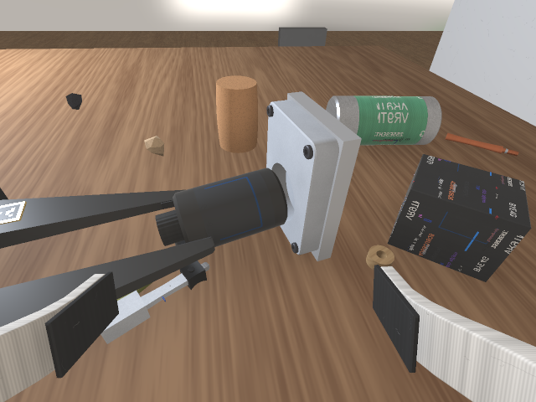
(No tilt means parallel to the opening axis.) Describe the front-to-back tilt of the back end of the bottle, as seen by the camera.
Leaning away from the camera
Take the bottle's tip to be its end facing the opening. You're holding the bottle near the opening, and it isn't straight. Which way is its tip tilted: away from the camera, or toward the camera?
toward
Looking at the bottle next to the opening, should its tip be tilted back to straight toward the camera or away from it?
Its tip should be tilted back away from the camera.
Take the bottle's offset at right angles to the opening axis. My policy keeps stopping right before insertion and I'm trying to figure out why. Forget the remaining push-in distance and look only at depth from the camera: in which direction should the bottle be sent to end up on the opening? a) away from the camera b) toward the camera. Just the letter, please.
a
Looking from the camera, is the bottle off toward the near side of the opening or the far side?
Near side
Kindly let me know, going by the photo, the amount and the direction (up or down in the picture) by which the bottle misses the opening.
Down, 1.4 mm
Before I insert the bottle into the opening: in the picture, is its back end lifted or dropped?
Dropped
